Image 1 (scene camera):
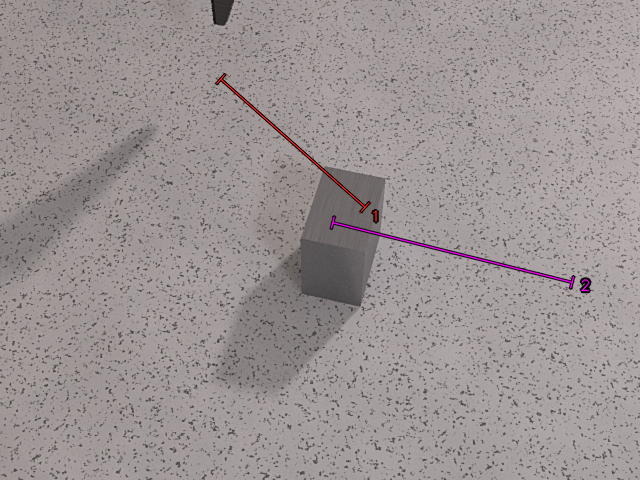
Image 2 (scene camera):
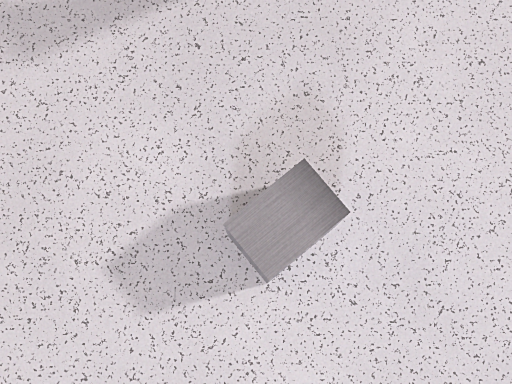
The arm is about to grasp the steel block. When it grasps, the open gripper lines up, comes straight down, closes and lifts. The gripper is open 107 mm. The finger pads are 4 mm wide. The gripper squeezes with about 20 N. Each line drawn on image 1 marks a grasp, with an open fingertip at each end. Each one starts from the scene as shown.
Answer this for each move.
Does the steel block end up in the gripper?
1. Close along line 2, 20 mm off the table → No
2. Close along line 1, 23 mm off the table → No
